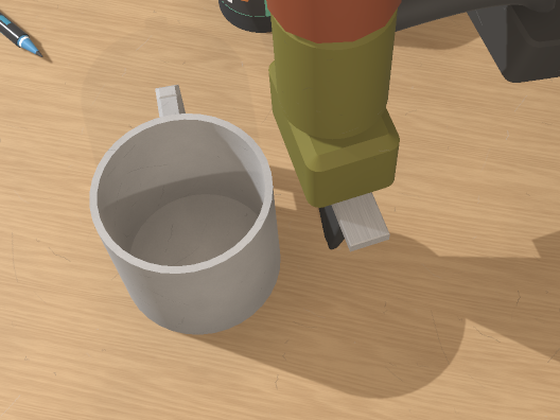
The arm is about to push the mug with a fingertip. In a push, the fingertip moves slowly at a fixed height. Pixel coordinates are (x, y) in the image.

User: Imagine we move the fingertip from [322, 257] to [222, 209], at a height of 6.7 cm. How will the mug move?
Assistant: It slides along with almost no turn.
